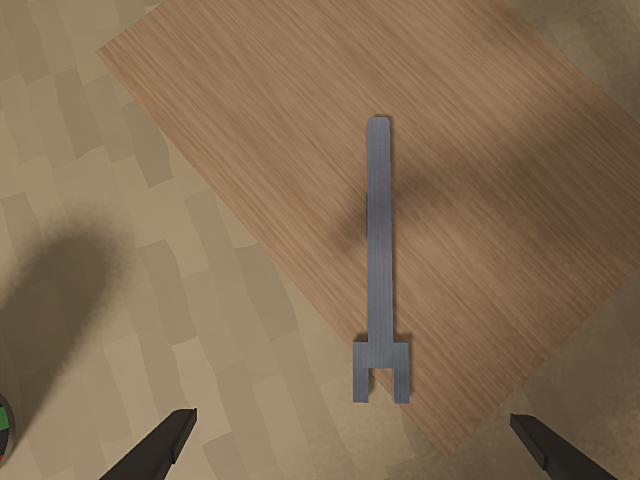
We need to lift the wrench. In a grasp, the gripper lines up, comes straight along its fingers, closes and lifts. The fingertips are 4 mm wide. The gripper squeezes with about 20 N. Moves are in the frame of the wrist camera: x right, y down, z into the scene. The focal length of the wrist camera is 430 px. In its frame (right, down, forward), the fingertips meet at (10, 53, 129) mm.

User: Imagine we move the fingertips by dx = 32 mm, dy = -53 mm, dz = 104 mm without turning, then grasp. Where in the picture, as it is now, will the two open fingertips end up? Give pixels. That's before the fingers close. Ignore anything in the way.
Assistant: (311, 237) and (484, 240)

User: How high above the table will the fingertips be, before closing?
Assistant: 12 mm

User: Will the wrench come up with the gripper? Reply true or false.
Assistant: false

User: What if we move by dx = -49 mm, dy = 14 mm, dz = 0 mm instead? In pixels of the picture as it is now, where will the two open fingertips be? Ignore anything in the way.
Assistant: (34, 461) and (346, 466)

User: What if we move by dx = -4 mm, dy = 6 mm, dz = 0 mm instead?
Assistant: (182, 434) and (495, 439)
